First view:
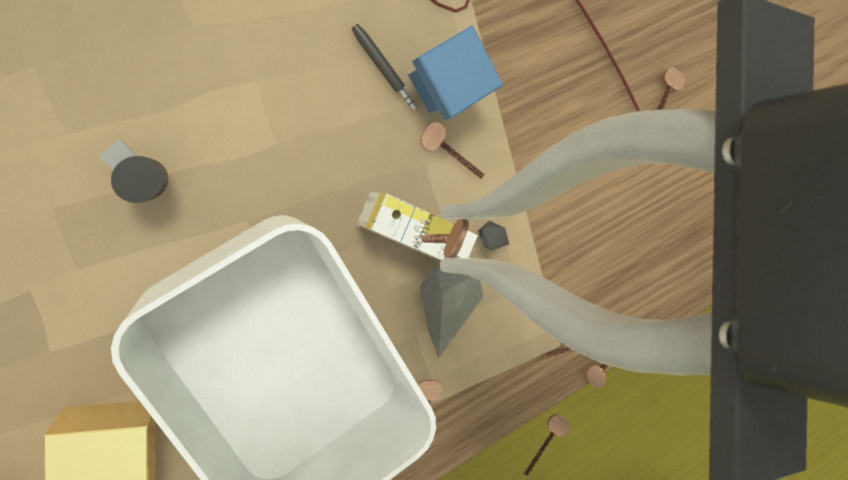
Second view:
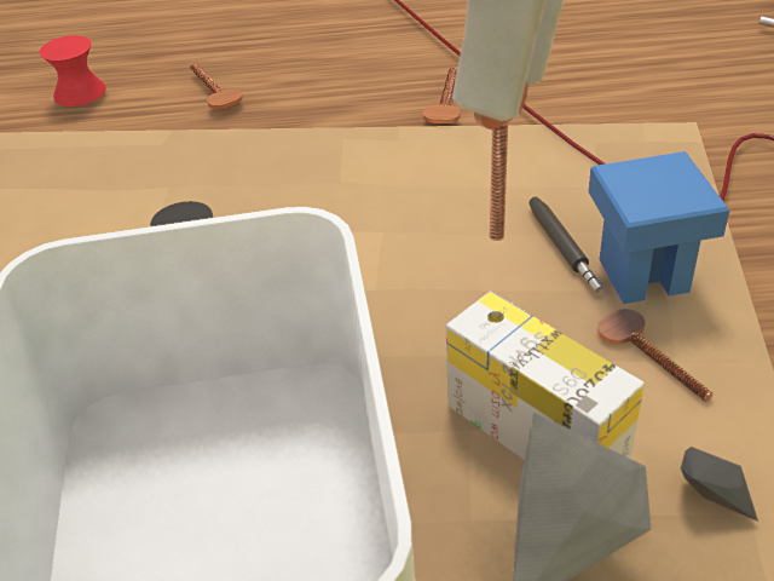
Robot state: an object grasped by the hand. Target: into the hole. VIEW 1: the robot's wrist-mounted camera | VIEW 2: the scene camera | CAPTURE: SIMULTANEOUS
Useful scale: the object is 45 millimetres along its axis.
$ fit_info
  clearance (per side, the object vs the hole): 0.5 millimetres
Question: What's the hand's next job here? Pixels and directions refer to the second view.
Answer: Tilt the object's tail end 5° towards the camera, pivoting on its leading end. Move the object 9.0 mm away from the camera. Then slide it straight in.
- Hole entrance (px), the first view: (396, 214)
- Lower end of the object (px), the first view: (424, 238)
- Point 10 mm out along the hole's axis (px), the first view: (402, 215)
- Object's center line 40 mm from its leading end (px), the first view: (457, 238)
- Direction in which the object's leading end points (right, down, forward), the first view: [-0.31, -0.01, 0.95]
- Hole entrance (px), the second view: (495, 316)
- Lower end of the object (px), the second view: (496, 237)
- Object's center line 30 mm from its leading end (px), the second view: (499, 133)
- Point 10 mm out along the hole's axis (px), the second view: (496, 291)
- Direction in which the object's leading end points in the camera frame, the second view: [0.05, 0.80, 0.60]
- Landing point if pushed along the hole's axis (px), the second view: (494, 338)
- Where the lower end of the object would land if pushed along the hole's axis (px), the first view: (400, 231)
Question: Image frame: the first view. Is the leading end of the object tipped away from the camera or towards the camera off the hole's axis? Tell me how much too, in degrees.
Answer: Away, 2°
